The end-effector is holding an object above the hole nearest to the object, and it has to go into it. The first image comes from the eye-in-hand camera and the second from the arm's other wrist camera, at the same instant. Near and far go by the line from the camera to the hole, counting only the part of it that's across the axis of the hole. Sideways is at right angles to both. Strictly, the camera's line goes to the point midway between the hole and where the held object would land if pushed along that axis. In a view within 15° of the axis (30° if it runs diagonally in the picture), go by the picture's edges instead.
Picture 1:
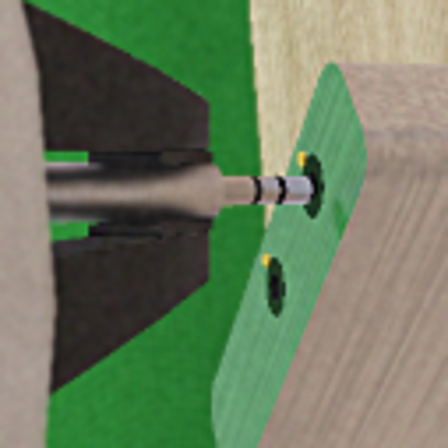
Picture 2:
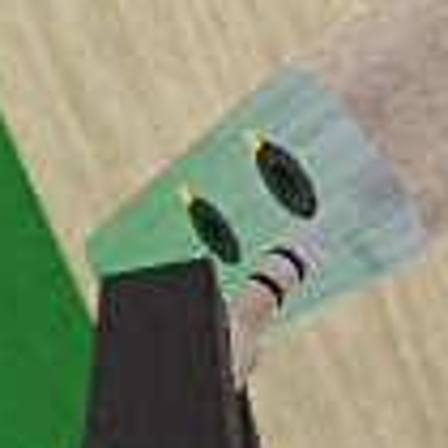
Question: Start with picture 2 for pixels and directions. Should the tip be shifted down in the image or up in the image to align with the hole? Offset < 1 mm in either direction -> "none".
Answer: up
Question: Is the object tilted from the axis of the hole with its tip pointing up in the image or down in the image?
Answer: up
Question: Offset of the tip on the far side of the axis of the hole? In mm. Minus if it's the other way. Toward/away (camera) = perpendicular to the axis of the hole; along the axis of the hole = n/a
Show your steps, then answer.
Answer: Picture 2: tip at (312,232), hole at (286,180)
Picture 1: tip at (306,189), hole at (312,186)
Let g be the gap along the axis, d the offset away from picture 2's camera, and s the offset downward in picture 2
s ≈ 5.1 mm
In picture 2 it looks 0.8 mm out along the axis: 0.9 g + 0.44 d - 0.01 s = 0.8
In picture 1 it looks 0.4 mm across the axis (down is positive): 0.69 d + 0.72 s = 0.4
Solving: g = 3.3 mm, d = -4.7 mm
Answer: -4.7
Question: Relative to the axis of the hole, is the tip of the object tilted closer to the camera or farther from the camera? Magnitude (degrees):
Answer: farther, 11°
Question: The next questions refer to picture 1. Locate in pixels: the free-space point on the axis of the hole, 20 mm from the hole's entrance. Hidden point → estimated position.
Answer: (160,187)
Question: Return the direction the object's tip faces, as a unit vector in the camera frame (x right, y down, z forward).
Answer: [0.84, 0.01, 0.54]
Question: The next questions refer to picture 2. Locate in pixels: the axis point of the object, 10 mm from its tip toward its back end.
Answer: (252,306)
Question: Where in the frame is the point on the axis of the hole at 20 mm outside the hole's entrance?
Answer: (120,301)
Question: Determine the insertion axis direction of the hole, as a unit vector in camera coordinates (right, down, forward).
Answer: [0.78, -0.47, 0.42]
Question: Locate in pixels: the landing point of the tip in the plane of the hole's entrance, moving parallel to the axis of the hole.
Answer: (338,212)
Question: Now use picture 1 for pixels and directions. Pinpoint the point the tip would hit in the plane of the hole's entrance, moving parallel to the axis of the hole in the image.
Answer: (331,189)
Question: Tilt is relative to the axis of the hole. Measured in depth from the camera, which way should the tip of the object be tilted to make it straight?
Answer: Toward the camera
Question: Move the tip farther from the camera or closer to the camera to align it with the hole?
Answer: farther
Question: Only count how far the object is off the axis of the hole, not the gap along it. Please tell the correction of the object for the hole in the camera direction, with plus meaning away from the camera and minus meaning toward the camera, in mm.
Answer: +6.9 mm
